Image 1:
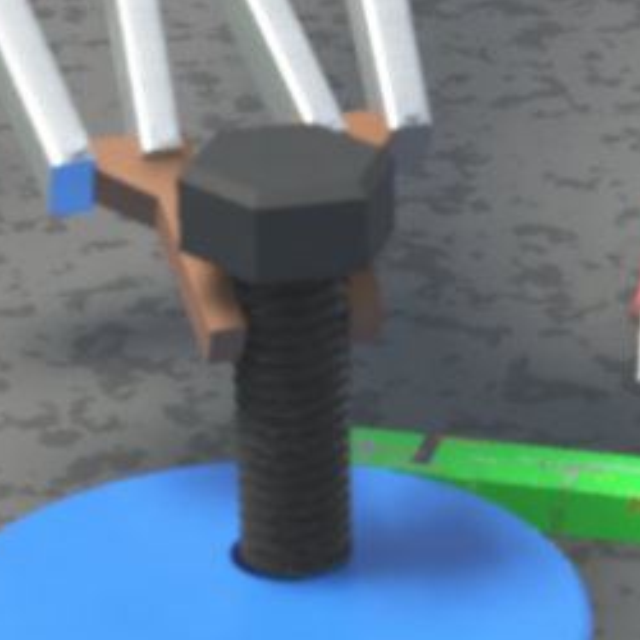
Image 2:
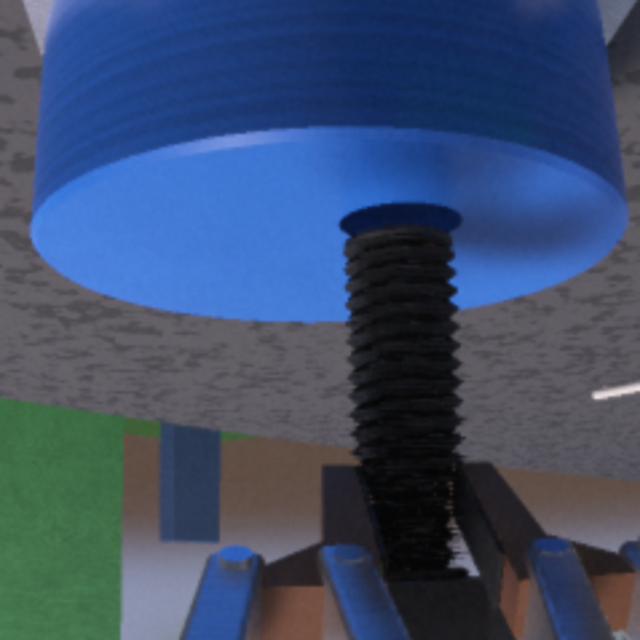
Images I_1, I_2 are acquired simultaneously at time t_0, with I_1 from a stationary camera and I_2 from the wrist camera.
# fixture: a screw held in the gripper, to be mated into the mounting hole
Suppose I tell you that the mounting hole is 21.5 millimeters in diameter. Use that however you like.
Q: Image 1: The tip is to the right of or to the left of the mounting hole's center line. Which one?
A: Right

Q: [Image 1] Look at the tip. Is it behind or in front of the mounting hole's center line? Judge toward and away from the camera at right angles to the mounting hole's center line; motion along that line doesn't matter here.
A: In front

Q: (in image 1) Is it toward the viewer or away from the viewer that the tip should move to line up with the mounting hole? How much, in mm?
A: 3.5 mm away

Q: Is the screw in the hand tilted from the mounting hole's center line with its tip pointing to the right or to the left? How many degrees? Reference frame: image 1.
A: 0.7° left

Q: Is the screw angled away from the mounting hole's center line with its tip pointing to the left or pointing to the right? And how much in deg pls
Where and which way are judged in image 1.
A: 0.7° left
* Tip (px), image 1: [296, 551]
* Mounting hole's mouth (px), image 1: [291, 551]
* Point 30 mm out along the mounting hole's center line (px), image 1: [285, 397]
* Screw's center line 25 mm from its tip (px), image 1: [293, 422]
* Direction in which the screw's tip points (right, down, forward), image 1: [-0.05, 0.88, 0.47]
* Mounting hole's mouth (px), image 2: [400, 223]
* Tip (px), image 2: [398, 240]
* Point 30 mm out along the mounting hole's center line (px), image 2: [407, 395]
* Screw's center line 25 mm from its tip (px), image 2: [405, 381]
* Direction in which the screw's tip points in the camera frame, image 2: [-0.01, -0.97, 0.26]
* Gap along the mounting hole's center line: 1.9 mm
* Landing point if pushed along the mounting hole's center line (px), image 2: [397, 229]
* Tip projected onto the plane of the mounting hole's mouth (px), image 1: [296, 560]

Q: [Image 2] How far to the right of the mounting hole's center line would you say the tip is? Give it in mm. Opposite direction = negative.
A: -0.6
